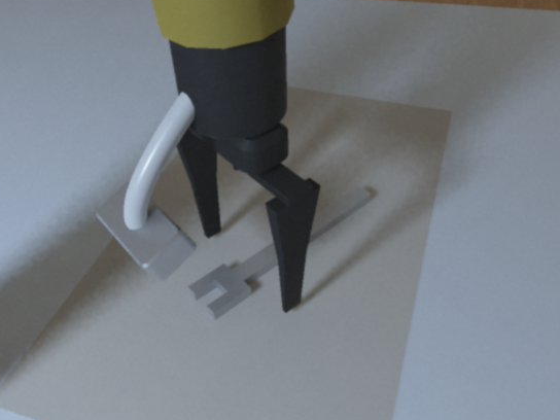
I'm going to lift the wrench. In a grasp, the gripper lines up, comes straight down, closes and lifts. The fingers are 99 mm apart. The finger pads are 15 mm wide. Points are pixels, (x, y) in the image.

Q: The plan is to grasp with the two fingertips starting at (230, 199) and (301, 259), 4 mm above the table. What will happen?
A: It's held firmly, and lifts cleanly.
